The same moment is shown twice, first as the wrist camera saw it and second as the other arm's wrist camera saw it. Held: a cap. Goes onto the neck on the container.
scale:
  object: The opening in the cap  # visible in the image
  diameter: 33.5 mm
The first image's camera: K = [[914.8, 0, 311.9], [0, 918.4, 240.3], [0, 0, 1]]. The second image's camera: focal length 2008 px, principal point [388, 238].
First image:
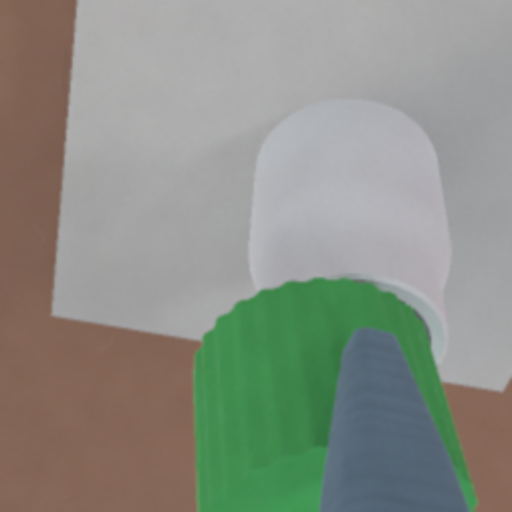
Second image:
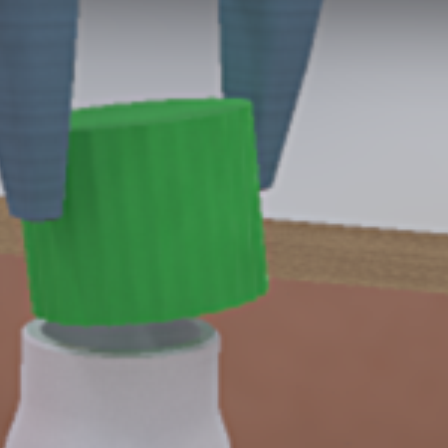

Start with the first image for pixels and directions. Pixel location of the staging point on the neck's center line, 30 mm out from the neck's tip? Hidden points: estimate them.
[358, 500]

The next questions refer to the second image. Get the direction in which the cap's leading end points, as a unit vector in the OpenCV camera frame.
[0.08, 0.98, 0.17]

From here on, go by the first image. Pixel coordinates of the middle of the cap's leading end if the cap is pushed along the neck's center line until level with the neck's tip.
[312, 335]

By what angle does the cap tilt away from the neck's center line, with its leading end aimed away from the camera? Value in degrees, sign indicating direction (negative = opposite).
1

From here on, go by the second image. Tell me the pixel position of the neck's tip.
[121, 329]

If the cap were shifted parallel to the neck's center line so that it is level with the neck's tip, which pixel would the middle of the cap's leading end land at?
[150, 337]

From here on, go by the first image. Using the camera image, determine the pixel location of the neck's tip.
[352, 345]

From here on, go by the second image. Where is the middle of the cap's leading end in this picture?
[151, 299]

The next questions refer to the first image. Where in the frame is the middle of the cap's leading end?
[312, 365]

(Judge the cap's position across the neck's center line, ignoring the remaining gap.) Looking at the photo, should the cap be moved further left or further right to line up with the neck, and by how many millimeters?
Further right, 6.8 mm

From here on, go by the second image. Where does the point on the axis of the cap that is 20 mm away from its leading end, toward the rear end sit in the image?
[138, 178]

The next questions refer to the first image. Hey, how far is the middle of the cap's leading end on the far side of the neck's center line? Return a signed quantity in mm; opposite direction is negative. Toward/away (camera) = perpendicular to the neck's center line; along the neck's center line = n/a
-2.6

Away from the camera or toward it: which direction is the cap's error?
Toward the camera.

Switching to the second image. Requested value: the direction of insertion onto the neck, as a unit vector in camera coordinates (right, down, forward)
[-0.05, 0.98, 0.20]

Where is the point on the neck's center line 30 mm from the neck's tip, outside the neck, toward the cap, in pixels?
[125, 151]

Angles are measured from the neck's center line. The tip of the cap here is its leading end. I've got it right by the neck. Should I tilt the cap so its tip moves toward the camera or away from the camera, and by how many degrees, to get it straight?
Tip away from the camera, 2°
